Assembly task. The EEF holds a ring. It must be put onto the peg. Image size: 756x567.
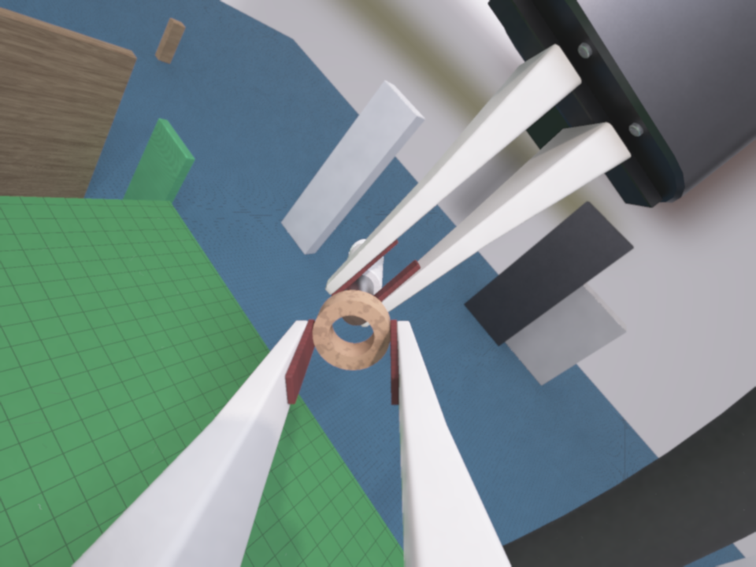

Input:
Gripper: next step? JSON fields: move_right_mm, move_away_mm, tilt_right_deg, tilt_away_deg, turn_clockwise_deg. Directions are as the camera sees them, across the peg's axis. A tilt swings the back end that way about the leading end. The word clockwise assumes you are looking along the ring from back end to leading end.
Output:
{"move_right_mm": -0.1, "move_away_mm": -0.1, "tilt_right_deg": 0, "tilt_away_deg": 0, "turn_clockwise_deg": 0}

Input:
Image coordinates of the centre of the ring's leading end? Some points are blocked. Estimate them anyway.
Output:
(353, 324)

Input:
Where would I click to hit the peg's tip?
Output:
(356, 311)

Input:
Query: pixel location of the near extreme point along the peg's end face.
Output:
(358, 297)

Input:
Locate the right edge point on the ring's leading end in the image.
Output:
(389, 330)

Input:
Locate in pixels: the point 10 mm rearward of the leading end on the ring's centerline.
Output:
(351, 336)

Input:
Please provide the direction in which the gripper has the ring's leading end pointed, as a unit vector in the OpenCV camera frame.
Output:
[0.03, -0.34, 0.94]

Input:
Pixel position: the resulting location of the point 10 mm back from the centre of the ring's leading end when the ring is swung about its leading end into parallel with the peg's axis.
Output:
(351, 336)

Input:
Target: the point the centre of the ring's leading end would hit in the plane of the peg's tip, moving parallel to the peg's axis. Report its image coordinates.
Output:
(356, 311)
